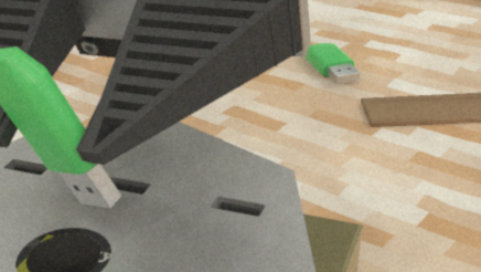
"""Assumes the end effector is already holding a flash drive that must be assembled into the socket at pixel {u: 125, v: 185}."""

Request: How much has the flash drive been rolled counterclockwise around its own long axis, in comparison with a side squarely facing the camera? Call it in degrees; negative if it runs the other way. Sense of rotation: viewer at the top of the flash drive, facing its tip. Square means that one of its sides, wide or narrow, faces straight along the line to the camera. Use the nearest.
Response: 27
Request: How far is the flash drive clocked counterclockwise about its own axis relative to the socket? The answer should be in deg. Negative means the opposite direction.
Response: -16
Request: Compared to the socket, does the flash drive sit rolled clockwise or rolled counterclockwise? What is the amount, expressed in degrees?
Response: 16° clockwise
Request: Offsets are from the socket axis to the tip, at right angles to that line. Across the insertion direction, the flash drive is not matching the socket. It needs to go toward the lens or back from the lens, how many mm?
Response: Back from the lens, 11.3 mm.
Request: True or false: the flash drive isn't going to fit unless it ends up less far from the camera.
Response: False
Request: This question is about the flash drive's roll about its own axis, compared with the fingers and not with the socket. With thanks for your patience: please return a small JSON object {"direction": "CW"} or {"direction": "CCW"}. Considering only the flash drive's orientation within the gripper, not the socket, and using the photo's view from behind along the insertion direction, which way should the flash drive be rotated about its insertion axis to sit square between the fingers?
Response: {"direction": "CCW"}
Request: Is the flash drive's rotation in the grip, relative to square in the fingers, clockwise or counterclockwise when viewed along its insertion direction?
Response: Clockwise
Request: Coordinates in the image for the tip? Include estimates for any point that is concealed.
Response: (101,200)
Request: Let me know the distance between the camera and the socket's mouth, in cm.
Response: 17.5 cm
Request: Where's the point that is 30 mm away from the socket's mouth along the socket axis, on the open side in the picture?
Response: (109,76)
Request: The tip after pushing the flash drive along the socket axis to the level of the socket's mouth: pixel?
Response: (103,213)
